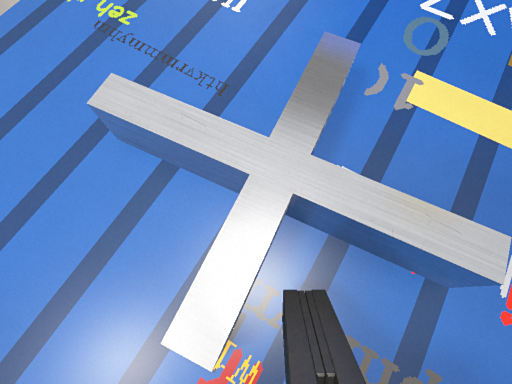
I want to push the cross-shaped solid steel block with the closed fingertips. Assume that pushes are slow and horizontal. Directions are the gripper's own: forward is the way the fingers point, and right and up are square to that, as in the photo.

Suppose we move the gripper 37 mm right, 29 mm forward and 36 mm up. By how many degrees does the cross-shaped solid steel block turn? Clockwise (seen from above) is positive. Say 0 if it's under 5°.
-24

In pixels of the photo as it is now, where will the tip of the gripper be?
(385, 185)

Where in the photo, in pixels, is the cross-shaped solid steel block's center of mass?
(277, 179)
